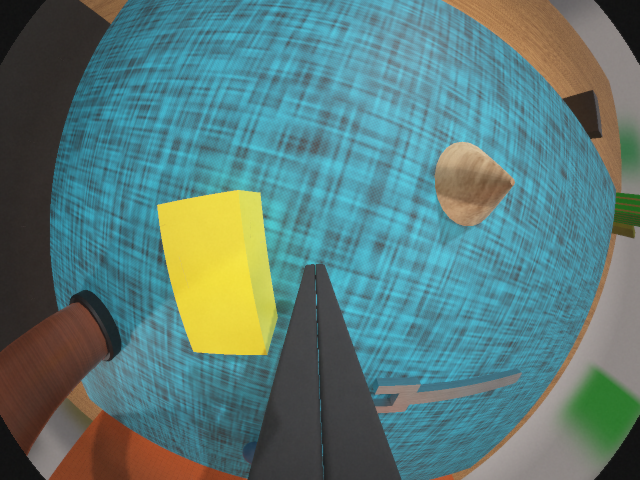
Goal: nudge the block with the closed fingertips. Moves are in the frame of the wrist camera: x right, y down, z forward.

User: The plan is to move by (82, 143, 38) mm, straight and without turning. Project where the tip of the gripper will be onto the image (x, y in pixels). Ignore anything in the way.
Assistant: (404, 409)

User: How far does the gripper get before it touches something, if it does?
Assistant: All the way

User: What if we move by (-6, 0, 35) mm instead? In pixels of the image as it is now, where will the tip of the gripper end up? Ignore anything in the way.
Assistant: (308, 264)

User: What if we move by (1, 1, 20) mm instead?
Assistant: (317, 267)

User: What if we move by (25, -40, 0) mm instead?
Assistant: (359, 198)
